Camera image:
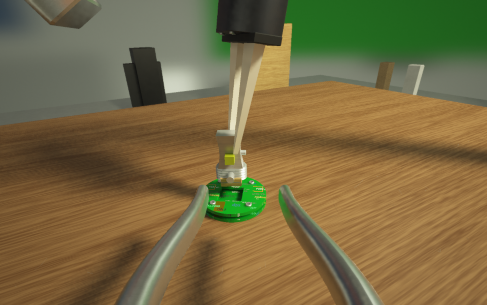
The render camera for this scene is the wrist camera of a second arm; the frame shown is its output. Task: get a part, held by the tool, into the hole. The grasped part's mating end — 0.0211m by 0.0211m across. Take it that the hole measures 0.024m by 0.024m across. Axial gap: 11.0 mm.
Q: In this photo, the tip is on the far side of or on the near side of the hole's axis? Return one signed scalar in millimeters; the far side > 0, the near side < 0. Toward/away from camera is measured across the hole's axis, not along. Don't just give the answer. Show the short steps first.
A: Tip at (232,181), hole at (230,193)
Gap along the axis ≈ 11.0 mm
Pushed straight in, it lands at (232,189)
Its miss has a component of 3.2 px to the far side
Scale that way ≈ 0.54 px/mm
Offset = 3.2 / 0.54 = 5.9 mm
So: 5.9

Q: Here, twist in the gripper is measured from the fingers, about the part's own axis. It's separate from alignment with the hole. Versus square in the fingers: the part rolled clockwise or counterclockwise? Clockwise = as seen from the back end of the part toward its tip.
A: clockwise

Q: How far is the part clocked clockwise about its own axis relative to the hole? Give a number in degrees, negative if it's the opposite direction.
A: -5

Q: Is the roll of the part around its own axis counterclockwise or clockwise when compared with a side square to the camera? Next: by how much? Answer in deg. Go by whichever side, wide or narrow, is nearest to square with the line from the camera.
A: clockwise, 6°

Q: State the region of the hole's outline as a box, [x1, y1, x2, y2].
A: [217, 186, 243, 200]

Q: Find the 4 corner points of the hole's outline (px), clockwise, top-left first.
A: (221,186), (243,187), (240,200), (217,199)

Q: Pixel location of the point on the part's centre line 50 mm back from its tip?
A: (229,136)

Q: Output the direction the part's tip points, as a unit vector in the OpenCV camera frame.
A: [0.04, 0.90, 0.44]

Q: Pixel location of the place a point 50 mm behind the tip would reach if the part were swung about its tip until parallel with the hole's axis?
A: (229,136)
